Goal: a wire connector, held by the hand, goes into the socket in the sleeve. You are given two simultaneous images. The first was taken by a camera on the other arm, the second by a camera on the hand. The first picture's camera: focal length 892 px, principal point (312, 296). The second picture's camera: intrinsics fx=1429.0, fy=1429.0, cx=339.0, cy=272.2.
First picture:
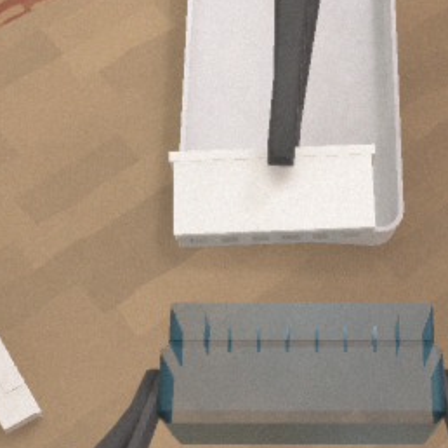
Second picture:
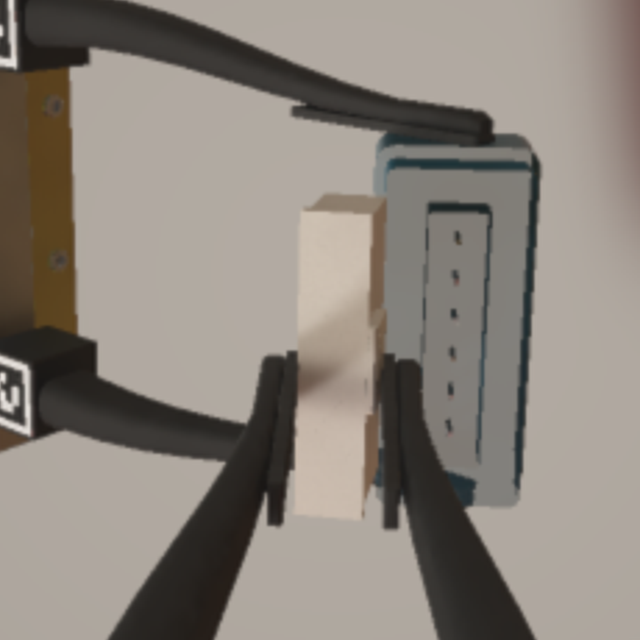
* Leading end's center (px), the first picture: (275, 238)
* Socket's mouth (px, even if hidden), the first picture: (302, 320)
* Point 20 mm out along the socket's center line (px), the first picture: (302, 232)
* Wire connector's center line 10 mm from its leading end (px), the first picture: (274, 189)
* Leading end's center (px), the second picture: (352, 333)
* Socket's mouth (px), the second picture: (454, 343)
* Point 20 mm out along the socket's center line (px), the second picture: (463, 391)
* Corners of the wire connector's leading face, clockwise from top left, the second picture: (325, 192), (387, 196), (377, 467), (318, 462)
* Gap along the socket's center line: 11.9 mm
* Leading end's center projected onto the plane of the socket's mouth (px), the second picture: (353, 307)
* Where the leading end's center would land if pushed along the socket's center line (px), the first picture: (274, 294)
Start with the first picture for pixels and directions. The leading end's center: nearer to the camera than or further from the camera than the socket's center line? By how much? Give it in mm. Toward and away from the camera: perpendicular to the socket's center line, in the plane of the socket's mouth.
Nearer, 15.0 mm
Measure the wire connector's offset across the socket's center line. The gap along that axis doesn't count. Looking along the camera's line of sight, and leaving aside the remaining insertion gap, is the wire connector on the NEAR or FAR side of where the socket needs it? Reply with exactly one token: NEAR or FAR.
NEAR
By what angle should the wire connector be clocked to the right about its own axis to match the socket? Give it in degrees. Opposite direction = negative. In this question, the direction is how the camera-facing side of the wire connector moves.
0.0
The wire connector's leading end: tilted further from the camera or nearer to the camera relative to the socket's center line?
Further
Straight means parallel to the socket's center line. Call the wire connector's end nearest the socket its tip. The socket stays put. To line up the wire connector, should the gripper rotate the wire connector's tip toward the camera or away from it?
Rotate the tip 8.0° toward the camera.
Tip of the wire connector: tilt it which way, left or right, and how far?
2.6° to the left
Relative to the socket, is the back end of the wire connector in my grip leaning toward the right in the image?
No
